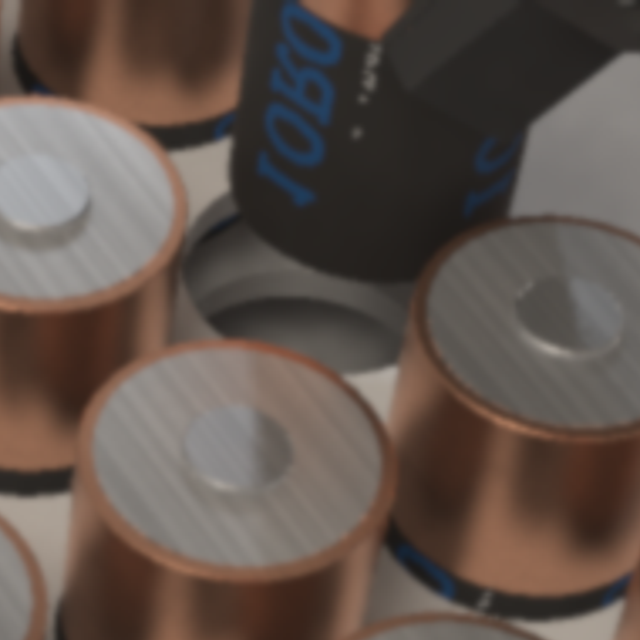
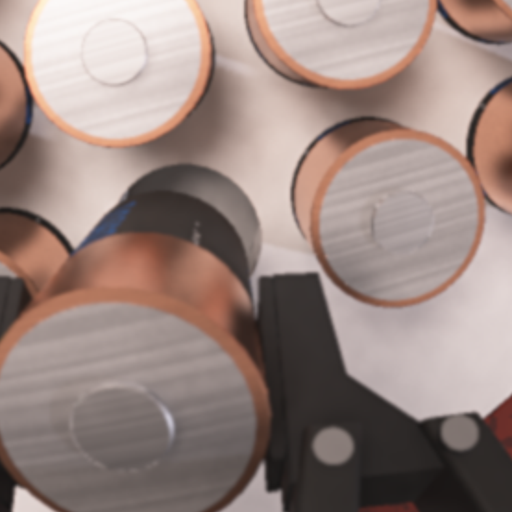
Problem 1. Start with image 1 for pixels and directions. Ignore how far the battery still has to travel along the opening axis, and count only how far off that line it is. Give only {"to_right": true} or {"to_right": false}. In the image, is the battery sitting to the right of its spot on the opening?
{"to_right": true}

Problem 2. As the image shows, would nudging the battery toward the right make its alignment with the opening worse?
Yes

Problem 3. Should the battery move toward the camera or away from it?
away

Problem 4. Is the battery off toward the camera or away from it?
toward

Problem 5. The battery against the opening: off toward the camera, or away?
toward the camera
